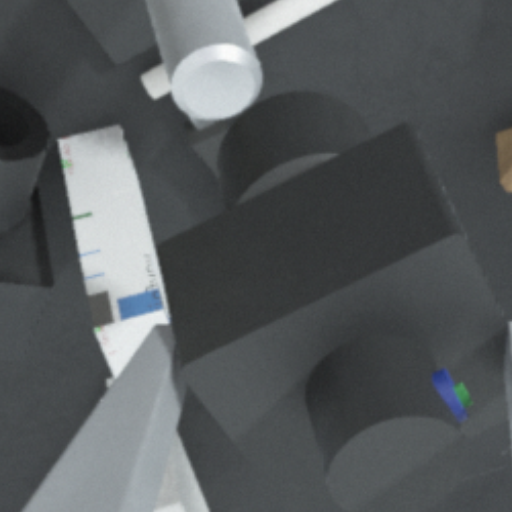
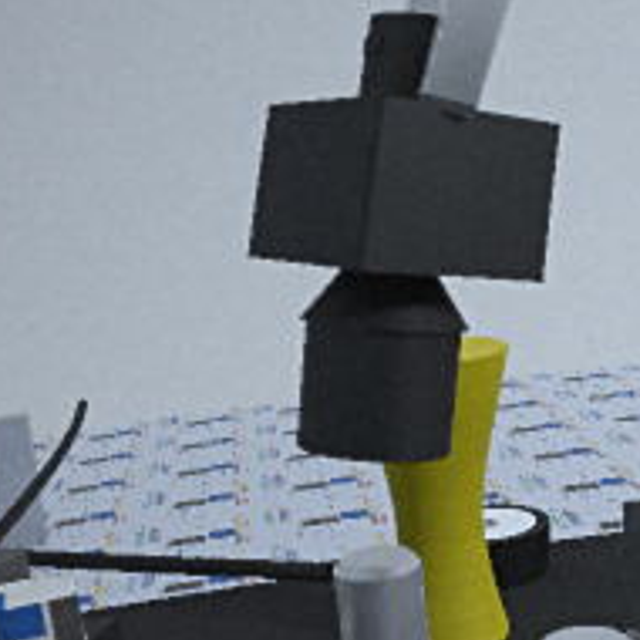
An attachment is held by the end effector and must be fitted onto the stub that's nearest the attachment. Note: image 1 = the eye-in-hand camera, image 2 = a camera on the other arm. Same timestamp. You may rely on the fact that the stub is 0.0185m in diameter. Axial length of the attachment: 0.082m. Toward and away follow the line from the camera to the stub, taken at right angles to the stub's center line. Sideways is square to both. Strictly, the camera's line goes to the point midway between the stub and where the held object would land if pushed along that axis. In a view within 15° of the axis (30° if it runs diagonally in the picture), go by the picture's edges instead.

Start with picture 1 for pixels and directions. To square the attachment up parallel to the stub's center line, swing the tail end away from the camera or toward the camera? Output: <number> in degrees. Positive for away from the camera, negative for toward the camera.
10

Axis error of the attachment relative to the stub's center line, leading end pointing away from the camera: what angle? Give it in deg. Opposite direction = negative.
10

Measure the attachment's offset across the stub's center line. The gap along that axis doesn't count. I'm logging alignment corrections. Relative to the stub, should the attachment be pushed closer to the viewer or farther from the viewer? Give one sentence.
It should be pushed closer to the viewer.

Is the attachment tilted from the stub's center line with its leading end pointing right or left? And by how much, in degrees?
right, 1°

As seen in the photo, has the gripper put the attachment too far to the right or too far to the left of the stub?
It has put it too far to the right.

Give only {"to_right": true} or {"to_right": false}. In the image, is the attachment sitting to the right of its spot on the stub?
{"to_right": true}
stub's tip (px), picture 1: (219, 89)
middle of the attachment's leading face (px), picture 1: (296, 161)
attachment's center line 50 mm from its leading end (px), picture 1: (351, 326)
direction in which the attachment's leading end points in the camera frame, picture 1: [-0.24, -0.64, 0.73]
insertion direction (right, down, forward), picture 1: [-0.29, -0.74, 0.60]
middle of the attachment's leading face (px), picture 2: (373, 449)
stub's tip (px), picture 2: (376, 556)
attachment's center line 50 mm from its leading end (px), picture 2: (399, 188)
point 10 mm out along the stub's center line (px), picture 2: (371, 509)
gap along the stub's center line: 2.50 cm
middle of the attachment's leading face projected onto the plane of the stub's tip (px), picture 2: (384, 570)
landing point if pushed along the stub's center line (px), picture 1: (267, 81)

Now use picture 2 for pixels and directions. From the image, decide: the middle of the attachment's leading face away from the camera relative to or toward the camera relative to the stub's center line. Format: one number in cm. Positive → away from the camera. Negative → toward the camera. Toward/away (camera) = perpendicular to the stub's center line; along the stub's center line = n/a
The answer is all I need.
-0.97

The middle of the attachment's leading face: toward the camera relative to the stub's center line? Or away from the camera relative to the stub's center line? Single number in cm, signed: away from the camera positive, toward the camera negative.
-0.97
